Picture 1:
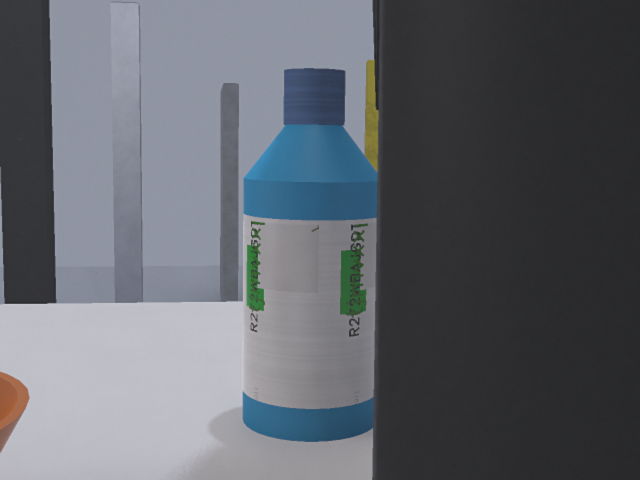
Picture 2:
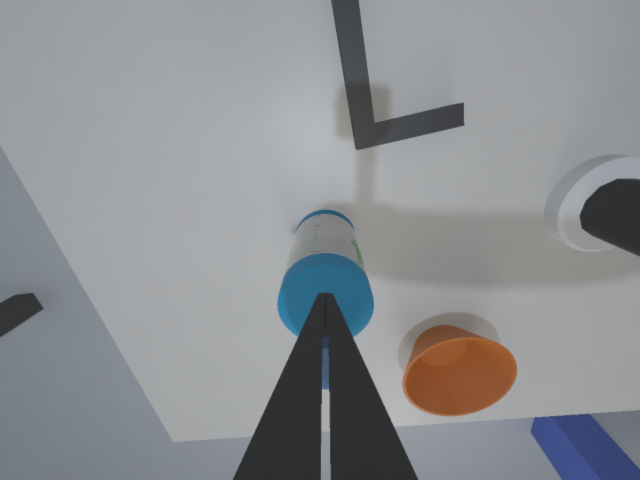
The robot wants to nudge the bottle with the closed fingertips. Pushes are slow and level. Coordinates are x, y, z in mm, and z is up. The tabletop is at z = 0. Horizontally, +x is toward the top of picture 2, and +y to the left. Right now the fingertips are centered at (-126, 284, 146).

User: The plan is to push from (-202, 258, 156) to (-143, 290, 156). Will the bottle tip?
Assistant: Yes.
